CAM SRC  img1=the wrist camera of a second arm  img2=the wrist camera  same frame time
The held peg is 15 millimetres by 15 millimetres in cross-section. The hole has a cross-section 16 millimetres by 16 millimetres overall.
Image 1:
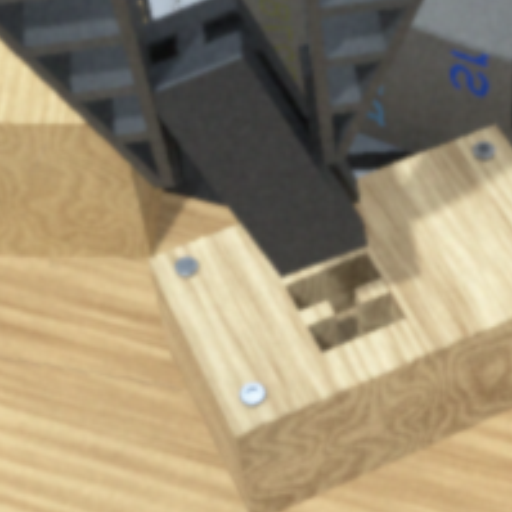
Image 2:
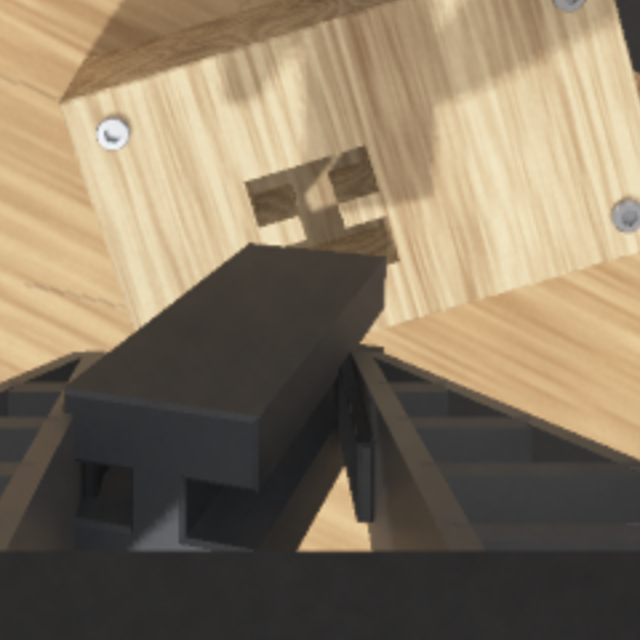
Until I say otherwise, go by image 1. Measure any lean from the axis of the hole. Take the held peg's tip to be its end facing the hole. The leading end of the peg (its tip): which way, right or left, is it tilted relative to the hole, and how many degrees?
Right, 20°
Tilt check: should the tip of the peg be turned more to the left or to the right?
left
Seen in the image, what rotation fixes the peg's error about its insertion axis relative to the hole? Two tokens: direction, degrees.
anticlockwise 17
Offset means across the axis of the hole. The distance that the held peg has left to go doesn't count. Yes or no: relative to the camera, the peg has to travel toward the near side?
No
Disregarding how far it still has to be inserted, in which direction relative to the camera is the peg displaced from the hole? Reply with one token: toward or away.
toward
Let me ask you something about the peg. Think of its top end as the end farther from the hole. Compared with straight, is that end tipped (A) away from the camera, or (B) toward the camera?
A
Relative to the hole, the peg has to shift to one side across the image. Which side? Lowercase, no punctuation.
right
